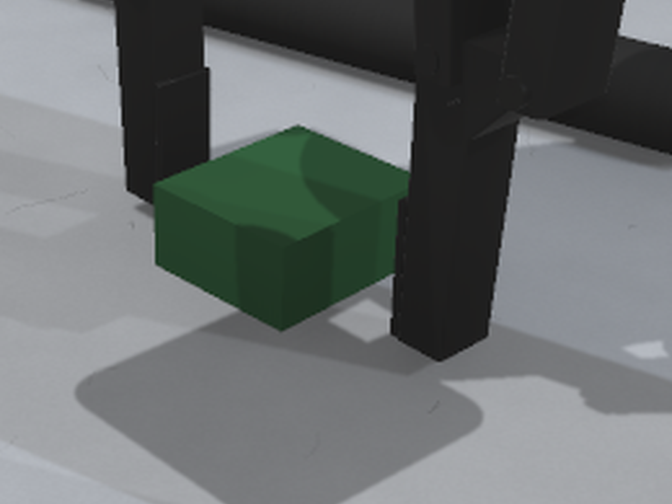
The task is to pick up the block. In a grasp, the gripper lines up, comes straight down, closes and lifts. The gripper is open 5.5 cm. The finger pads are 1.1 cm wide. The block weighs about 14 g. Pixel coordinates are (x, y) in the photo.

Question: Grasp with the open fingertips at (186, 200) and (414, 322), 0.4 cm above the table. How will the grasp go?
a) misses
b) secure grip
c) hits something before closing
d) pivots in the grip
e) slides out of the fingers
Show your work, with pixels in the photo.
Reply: Way in: clear.
The fingers overlap it by 1.2 cm from their tips.
Width at the pads: 2.9 cm
Once gripped, the pads press on it head-on.
Weight: about 14 g
Center of mass: (290, 222), 0.3 cm horizontally from the middle of where it's gripped
The pads can hold that.
Answer: b
